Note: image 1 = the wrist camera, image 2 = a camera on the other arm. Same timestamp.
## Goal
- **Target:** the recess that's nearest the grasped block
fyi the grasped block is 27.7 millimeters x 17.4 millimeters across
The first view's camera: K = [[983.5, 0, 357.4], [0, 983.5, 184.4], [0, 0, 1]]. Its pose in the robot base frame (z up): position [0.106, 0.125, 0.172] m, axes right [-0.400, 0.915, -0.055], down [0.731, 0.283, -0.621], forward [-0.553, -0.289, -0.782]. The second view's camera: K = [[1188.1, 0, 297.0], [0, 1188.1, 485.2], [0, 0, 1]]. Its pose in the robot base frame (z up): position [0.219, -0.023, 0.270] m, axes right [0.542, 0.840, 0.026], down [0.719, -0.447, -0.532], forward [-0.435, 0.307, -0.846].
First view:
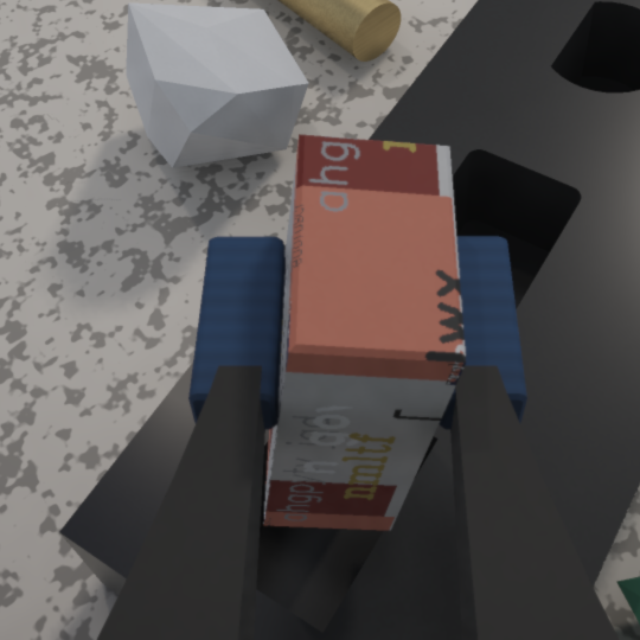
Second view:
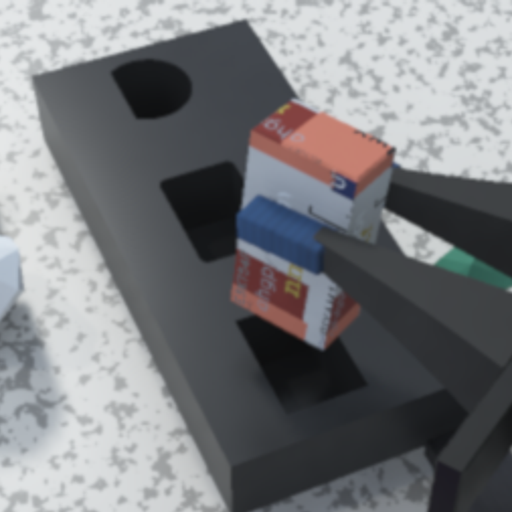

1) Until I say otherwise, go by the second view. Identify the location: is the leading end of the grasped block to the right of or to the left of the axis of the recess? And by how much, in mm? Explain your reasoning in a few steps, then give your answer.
Tip at (294, 309), recess at (300, 352)
Gap along the axis ≈ 12.5 mm
Pushed straight in, it lands at (293, 340)
Its miss has a component of 7.2 px left
Scale that way ≈ 3.81 px/mm
Offset = 7.2 / 3.81 = 1.9 mm
So: left, 1.9 mm
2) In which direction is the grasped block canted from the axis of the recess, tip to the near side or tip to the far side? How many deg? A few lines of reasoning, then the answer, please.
If it were straight, the grasped block would be seen about 41° from end-on
It's seen about 49° from end-on
Its tail end leans 49 - 41 = 8° to the far side, so its tip points to the near side
So: near side, 8°
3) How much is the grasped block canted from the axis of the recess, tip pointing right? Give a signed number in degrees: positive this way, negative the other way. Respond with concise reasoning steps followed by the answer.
Tip at (294, 309)
50 mm back along its center line: (324, 139)
If it were straight, that would be at (300, 158)
The difference has a component of 23.4 px right
At about 4.53 px/mm, that's 23.4 / 4.53 = 5.2 mm
Its tail end leans asin(5.2 / 50) = 6° that way, so its tip points left
So: -6
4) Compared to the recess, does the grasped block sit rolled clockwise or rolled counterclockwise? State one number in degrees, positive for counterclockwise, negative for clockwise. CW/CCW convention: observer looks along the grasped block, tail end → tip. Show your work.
Across its tip, its midline runs from (252, 286) to (338, 332)
Matched to the recess, that would run from (273, 276) to (317, 343)
So it's rolled about 32° counterclockwise
So: 32
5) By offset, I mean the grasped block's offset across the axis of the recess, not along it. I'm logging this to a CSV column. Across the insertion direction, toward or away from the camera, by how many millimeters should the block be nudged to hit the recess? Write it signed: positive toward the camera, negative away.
4.0
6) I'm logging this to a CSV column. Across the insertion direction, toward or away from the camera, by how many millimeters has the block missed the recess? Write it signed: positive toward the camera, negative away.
-4.0
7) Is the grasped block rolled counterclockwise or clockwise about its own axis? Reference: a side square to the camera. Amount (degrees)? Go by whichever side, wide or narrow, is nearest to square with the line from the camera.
clockwise, 26°
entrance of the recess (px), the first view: (319, 491)
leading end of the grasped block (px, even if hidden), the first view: (328, 433)
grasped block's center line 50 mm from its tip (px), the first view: (376, 240)
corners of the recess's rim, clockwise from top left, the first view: (315, 372), (438, 438), (322, 632), (193, 547)
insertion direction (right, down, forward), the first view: [0.05, 0.62, 0.78]
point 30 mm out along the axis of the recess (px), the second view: (304, 274)
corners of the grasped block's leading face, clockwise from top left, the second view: (234, 301), (269, 270), (355, 316), (321, 349)
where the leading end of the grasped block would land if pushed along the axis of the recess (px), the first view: (335, 467)
